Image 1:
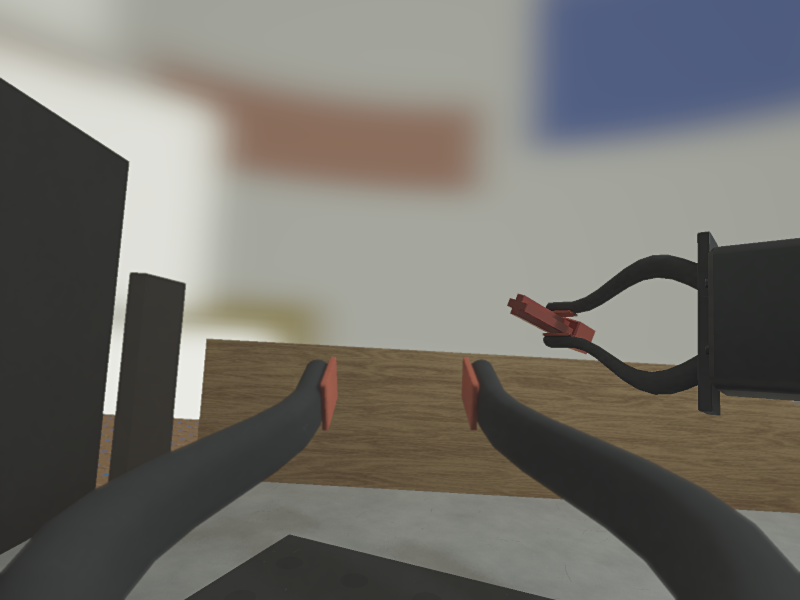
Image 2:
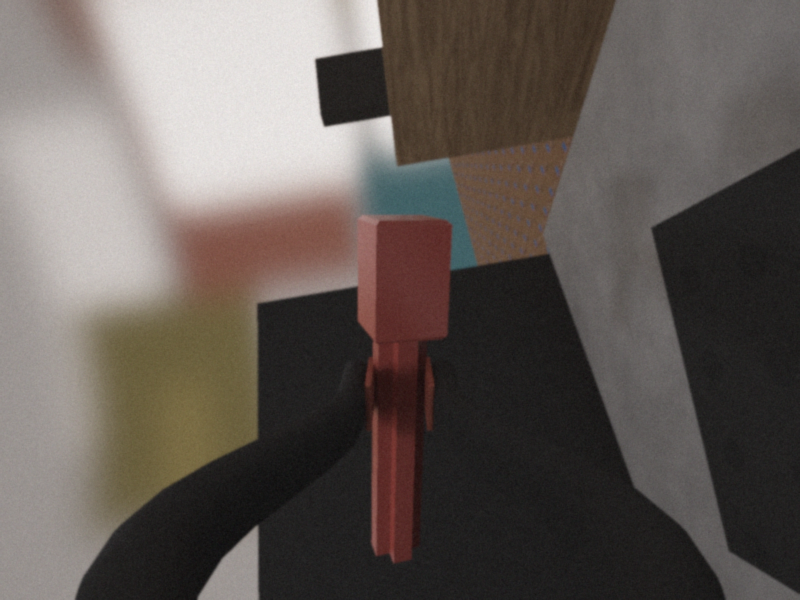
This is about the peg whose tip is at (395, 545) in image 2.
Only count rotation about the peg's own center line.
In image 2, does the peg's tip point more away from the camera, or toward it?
away
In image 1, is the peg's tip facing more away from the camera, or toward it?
toward
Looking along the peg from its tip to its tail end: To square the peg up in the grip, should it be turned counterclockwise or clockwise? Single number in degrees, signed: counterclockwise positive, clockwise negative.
18
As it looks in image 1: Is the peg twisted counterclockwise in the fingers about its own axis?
no
